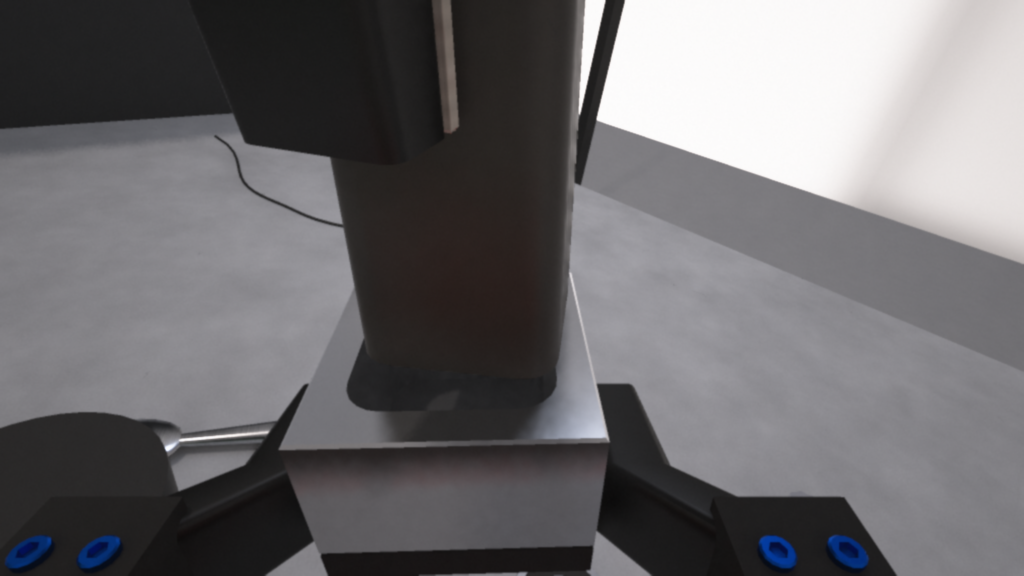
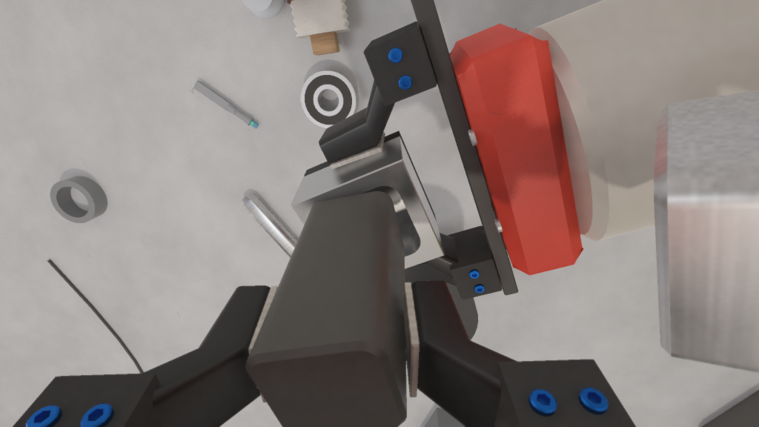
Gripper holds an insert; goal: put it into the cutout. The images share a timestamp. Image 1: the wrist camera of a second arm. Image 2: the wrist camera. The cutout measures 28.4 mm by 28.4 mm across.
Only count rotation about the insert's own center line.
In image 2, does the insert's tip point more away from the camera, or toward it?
away

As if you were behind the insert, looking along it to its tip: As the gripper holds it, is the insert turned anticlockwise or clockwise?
anticlockwise

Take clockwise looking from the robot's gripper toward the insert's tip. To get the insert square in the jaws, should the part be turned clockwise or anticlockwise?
clockwise

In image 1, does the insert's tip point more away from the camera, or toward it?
away
